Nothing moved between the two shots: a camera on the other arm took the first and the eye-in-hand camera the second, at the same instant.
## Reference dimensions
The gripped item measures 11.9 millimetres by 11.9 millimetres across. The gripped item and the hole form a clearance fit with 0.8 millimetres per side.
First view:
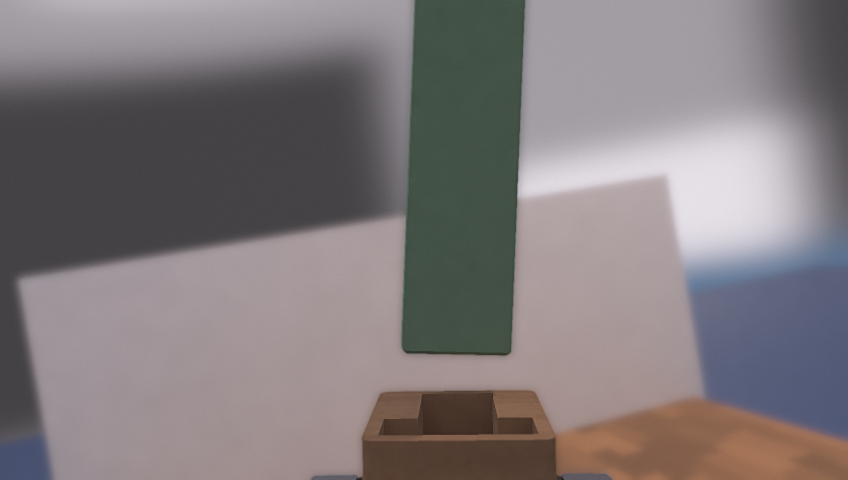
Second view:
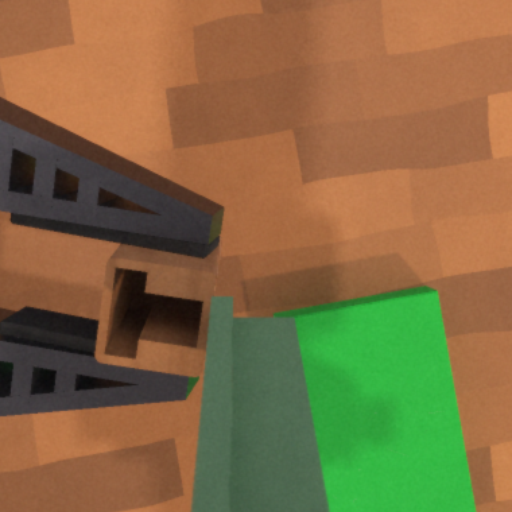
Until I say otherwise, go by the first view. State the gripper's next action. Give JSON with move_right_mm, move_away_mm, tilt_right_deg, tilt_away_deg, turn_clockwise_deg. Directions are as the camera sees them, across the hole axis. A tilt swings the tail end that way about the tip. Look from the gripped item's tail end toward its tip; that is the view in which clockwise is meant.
{"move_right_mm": 0.7, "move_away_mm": -14.6, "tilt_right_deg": -4, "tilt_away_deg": -1, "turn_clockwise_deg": 8}
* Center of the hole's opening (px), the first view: [457, 412]
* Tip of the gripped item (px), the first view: [449, 346]
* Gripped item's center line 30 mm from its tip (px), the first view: [459, 87]
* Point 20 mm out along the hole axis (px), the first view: [452, 199]
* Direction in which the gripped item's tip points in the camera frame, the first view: [-0.04, 1.00, 0.01]
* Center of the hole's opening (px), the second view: [154, 318]
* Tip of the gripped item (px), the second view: [252, 334]
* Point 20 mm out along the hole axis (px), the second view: [138, 360]
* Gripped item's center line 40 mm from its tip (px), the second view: [258, 471]
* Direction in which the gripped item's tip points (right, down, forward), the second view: [0.02, -0.24, 0.97]
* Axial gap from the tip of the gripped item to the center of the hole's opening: 3.4 mm
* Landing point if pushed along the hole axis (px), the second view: [252, 327]
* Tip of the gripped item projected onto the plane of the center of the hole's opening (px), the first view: [450, 376]

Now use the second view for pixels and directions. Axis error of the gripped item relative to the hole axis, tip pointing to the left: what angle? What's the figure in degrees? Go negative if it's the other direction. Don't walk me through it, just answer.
1
